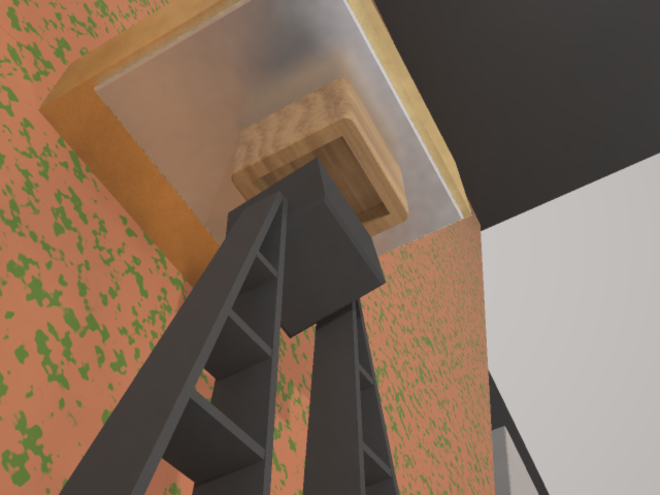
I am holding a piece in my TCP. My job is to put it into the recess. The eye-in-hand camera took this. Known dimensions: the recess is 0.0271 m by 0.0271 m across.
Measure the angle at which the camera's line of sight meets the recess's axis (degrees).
32.2

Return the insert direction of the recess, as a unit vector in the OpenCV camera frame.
[-0.02, -0.59, 0.81]

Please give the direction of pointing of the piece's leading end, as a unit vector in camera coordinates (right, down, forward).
[-0.09, -0.44, 0.89]

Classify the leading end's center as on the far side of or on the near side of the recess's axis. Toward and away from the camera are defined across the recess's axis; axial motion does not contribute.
Near side

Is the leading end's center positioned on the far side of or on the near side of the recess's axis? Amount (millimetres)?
1.6 mm to the near side

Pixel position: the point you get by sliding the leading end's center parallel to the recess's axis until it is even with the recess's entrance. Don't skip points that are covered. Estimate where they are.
(301, 192)

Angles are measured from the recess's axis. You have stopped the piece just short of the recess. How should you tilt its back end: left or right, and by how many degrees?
Left, 3.8°

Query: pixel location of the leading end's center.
(300, 223)

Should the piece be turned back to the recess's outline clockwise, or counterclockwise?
clockwise

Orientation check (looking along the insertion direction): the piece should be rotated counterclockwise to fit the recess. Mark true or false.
False

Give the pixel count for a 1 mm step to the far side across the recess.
3.2

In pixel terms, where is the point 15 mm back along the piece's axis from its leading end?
(304, 250)

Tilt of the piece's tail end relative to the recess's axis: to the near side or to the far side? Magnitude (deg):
9.9° to the near side

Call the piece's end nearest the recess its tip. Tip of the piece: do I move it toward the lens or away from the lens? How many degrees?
Toward the lens, 9.9°

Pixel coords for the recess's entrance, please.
(322, 198)

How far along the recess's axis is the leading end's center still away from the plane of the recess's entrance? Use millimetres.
14.6 mm
